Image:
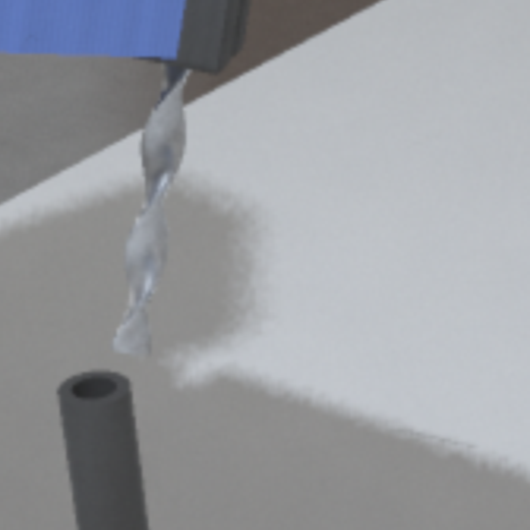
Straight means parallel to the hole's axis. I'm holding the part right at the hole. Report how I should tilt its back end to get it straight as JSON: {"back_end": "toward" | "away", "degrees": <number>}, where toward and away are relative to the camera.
{"back_end": "toward", "degrees": 11}

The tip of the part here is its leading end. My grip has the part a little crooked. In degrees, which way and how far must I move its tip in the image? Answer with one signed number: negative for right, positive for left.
-16°

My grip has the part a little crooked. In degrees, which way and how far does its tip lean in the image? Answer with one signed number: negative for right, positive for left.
16°

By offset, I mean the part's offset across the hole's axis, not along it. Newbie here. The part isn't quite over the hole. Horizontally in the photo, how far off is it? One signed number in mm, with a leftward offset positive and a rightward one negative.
-4 mm

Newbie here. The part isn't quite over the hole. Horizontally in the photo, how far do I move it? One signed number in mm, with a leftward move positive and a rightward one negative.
+4 mm
